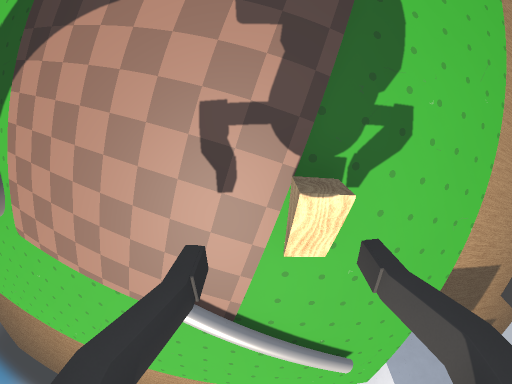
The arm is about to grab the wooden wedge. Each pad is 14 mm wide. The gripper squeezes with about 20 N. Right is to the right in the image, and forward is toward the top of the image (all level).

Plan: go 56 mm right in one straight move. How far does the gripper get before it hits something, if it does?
All the way
